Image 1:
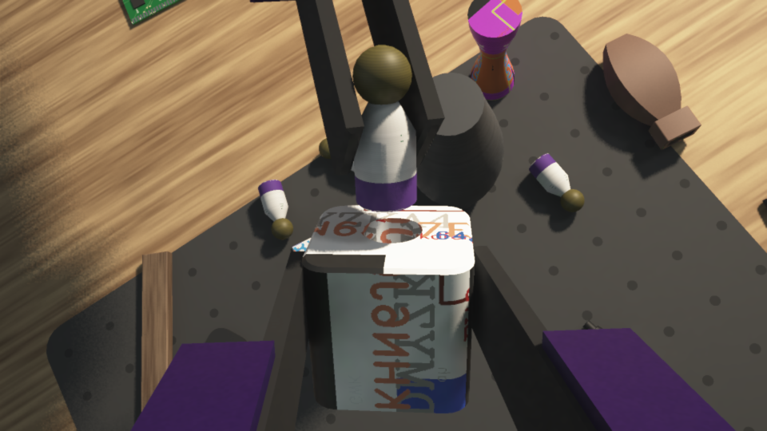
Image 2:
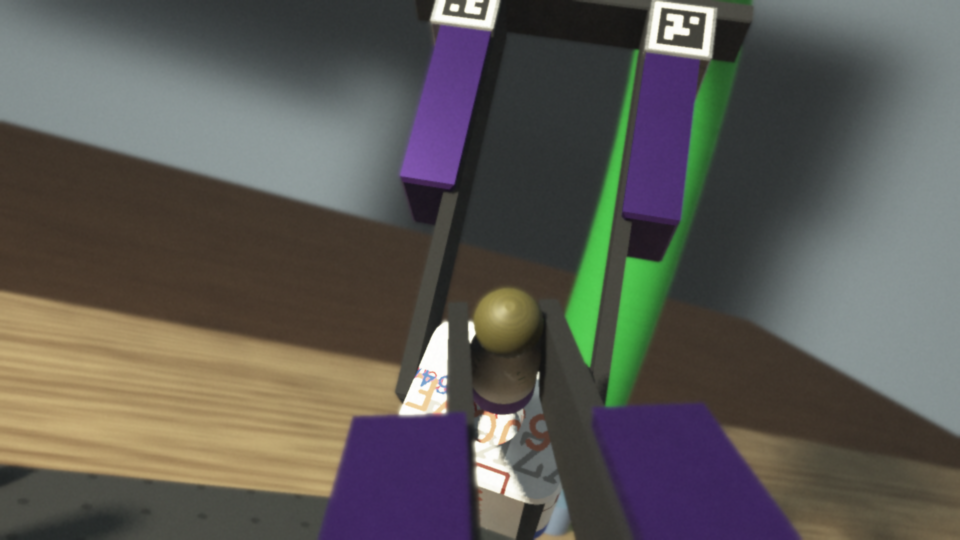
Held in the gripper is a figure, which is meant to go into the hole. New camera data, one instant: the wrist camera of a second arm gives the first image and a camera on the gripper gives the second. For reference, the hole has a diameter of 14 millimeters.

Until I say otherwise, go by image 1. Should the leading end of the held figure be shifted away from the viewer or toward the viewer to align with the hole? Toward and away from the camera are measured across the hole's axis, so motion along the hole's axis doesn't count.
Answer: away
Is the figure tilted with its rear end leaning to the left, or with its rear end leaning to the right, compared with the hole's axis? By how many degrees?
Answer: 0°
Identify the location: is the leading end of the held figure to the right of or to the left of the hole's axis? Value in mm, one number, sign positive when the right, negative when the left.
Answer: -1.3
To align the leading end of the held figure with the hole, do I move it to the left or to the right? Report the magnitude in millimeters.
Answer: 1.3 mm right
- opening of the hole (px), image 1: [392, 230]
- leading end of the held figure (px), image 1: [386, 201]
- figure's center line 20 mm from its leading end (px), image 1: [383, 113]
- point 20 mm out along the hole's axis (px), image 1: [390, 148]
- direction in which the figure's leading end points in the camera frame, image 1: [0.03, 0.91, 0.41]
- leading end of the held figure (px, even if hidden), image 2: [501, 384]
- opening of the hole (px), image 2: [490, 412]
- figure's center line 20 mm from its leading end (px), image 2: [506, 342]
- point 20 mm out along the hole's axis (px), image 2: [493, 376]
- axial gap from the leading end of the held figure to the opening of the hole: 8.8 mm
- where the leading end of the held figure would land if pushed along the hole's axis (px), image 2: [500, 400]
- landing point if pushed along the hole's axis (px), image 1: [387, 236]
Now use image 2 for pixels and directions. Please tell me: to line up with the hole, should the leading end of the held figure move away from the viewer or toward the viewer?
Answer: toward
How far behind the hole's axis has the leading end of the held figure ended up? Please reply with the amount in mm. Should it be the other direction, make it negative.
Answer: 3.0
